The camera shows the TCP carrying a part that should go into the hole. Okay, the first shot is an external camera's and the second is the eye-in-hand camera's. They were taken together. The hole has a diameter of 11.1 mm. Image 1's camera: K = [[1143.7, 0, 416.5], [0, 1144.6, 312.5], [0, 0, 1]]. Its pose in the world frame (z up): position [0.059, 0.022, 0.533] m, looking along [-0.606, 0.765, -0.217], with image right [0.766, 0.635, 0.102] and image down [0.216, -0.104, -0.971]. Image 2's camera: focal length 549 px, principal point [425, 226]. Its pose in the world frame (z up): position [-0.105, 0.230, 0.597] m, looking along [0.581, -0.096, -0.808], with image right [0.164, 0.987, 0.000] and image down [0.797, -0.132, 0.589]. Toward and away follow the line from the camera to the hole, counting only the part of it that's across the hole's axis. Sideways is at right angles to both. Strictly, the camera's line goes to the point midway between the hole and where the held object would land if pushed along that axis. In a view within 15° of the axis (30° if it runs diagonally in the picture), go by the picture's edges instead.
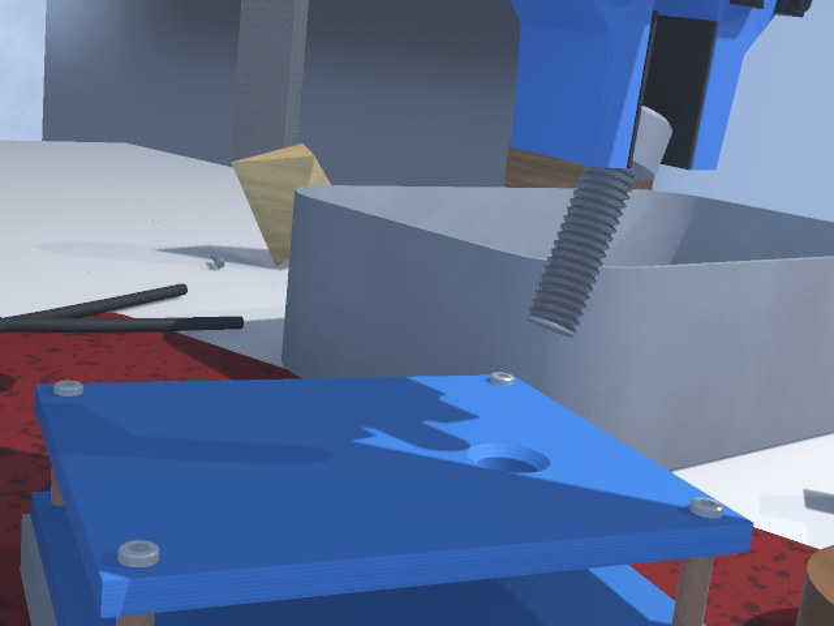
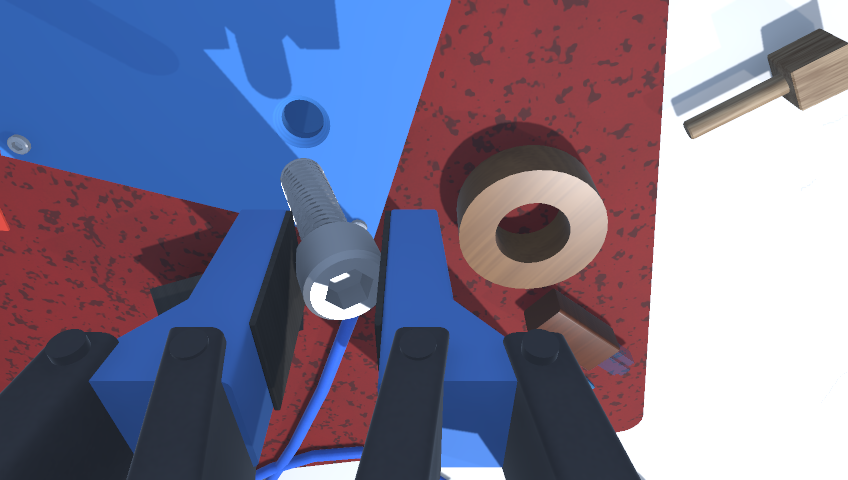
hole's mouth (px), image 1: [508, 457]
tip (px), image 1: [549, 328]
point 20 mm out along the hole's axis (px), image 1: [522, 350]
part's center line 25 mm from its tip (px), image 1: [600, 197]
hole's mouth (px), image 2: [301, 122]
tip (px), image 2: [301, 176]
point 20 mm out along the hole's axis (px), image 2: [285, 160]
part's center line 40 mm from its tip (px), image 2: [347, 285]
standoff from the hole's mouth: 24.3 mm
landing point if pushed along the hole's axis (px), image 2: [318, 129]
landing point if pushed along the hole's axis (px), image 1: [532, 457]

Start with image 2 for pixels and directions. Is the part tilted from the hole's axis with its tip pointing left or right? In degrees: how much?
left, 19 deg

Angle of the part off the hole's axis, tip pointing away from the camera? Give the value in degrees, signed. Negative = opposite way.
+10

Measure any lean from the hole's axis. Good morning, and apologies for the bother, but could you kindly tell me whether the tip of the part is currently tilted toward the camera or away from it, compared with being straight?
Away
